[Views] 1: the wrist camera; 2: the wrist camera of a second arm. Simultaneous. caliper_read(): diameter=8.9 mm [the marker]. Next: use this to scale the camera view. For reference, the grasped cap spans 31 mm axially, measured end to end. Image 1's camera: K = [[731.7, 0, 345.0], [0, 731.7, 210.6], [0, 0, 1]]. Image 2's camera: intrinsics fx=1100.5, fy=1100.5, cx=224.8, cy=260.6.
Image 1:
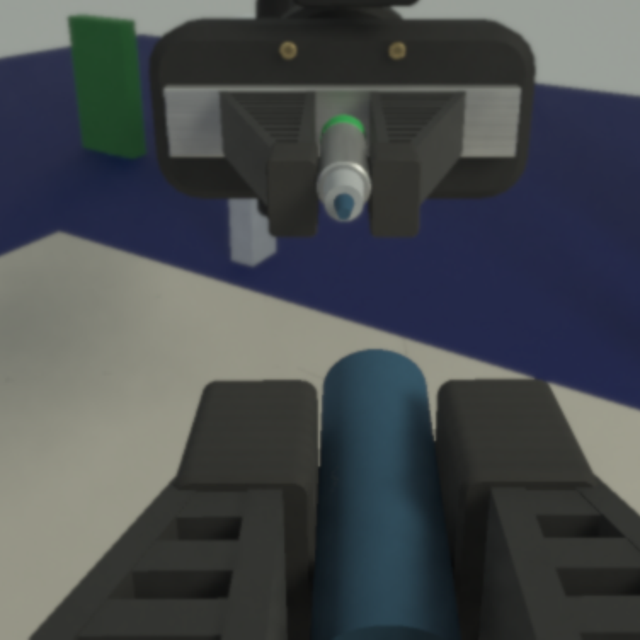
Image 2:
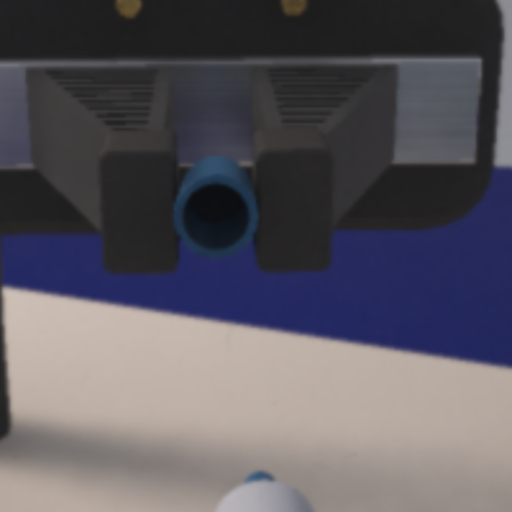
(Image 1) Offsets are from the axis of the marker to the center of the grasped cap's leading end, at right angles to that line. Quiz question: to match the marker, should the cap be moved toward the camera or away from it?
Away from it

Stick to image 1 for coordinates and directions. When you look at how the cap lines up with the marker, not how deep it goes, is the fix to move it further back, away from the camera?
Yes
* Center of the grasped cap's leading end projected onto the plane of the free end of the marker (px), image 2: (221, 433)
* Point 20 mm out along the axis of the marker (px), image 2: (251, 386)
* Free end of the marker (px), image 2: (260, 486)
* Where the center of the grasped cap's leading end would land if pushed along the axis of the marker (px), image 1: (359, 191)
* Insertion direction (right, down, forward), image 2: [0.02, 0.30, -0.95]
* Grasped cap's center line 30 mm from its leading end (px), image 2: (216, 192)
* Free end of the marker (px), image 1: (344, 214)
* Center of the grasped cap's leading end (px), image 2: (215, 216)

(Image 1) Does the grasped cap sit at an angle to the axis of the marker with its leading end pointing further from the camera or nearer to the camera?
Nearer

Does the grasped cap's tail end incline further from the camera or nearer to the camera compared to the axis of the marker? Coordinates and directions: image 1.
Further
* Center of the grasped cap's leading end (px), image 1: (374, 388)
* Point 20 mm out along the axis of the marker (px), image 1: (344, 255)

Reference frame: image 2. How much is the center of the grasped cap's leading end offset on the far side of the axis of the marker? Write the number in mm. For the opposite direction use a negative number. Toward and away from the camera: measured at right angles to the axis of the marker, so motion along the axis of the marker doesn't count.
-4.9
